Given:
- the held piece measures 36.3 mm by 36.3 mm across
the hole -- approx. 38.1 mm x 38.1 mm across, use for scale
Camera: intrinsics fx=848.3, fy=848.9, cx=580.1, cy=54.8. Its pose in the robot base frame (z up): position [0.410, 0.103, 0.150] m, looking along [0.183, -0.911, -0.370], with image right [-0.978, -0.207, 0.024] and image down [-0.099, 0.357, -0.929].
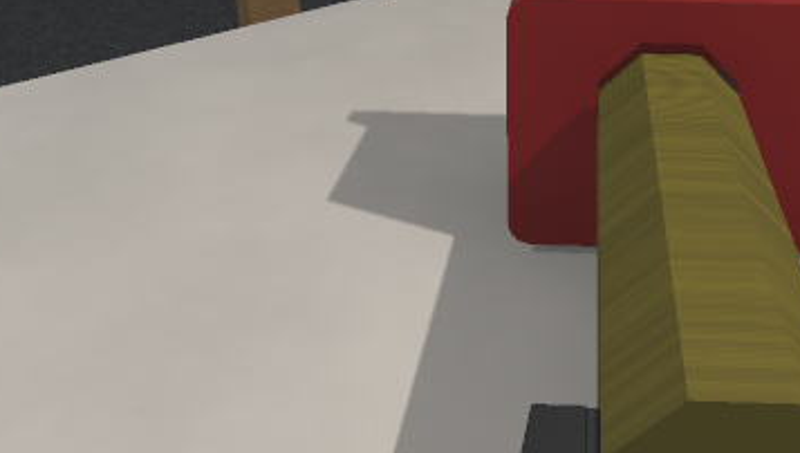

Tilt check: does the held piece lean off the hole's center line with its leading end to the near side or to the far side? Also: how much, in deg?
0 deg
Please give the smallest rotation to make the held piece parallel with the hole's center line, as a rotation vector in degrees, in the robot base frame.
[0, 0, 0]
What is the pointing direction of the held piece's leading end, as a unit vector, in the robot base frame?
[0.19, -0.98, 0.00]
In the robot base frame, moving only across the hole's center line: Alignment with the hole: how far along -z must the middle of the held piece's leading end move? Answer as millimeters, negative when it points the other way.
0
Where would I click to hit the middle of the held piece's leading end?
(666,118)
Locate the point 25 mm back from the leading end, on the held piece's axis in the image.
(674,164)
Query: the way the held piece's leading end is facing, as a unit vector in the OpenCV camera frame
[0.02, -0.37, 0.93]
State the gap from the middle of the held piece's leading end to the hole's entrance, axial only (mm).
6 mm
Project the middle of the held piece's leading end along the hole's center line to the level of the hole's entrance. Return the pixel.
(665,109)
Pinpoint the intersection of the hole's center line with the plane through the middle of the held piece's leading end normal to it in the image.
(669,119)
